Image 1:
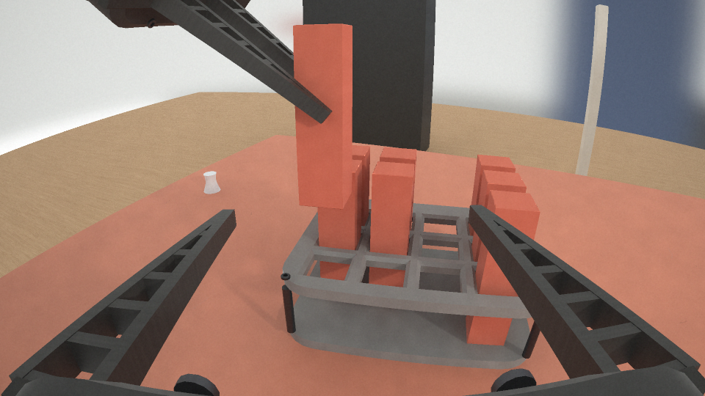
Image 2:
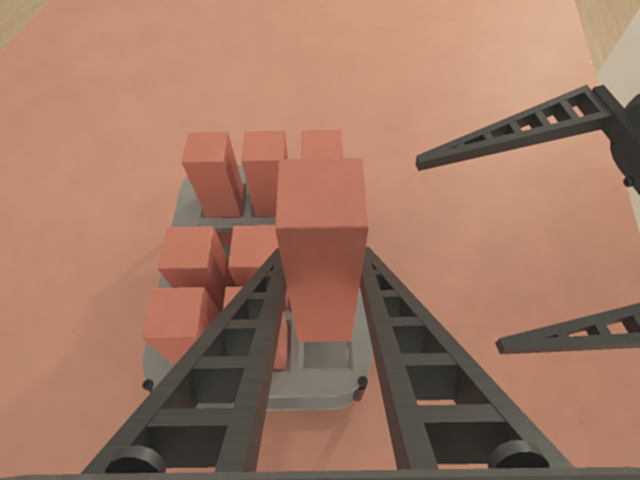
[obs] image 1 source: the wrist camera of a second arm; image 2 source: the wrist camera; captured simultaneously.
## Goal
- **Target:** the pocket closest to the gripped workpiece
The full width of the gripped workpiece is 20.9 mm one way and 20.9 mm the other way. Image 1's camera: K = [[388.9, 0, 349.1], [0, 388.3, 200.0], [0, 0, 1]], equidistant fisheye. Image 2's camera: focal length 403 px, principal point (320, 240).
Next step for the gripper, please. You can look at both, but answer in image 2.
It's lined up and straight, so slide it straight in.
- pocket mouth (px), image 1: (328, 264)
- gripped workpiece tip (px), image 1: (326, 198)
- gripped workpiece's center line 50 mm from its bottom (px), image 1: (324, 96)
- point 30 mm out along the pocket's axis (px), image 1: (326, 213)
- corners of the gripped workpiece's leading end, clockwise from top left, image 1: (312, 189), (351, 192), (342, 209), (299, 205)
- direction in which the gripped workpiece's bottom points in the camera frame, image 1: [0.00, 0.91, 0.40]
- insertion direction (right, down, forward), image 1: [0.00, 0.91, 0.41]
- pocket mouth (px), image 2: (325, 344)
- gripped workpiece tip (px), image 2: (324, 316)
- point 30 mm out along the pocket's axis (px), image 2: (325, 323)
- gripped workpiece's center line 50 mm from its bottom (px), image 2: (322, 256)
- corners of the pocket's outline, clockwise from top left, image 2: (303, 323), (346, 322), (348, 366), (302, 367)
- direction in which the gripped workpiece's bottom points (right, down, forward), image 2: [0.02, 0.52, 0.85]
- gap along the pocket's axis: 0.0377 m
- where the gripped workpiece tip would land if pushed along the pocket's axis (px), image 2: (324, 344)
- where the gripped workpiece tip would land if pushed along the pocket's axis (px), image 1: (328, 263)
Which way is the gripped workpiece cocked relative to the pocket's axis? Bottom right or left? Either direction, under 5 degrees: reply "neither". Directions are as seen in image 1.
neither
